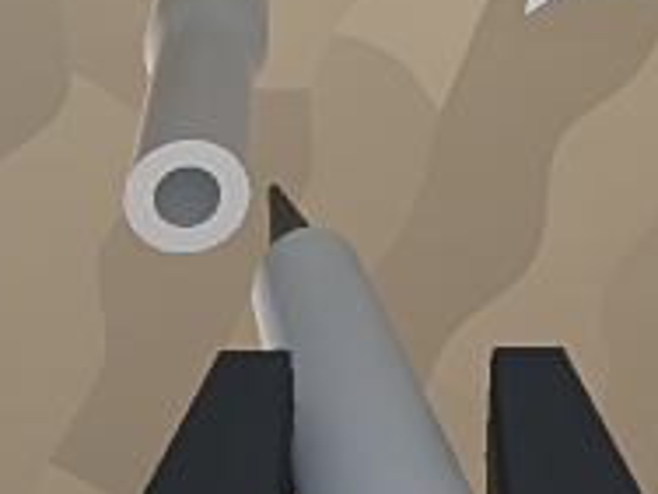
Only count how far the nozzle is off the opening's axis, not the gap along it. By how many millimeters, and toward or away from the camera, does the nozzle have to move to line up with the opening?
7.4 mm away from the camera.

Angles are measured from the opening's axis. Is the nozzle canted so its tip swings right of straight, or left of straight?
Left

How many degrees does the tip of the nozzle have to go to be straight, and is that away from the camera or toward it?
19°, toward the camera

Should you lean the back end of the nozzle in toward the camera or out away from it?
away

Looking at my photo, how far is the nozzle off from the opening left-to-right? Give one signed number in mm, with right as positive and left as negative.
+9.6 mm

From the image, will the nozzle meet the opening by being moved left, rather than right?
Yes
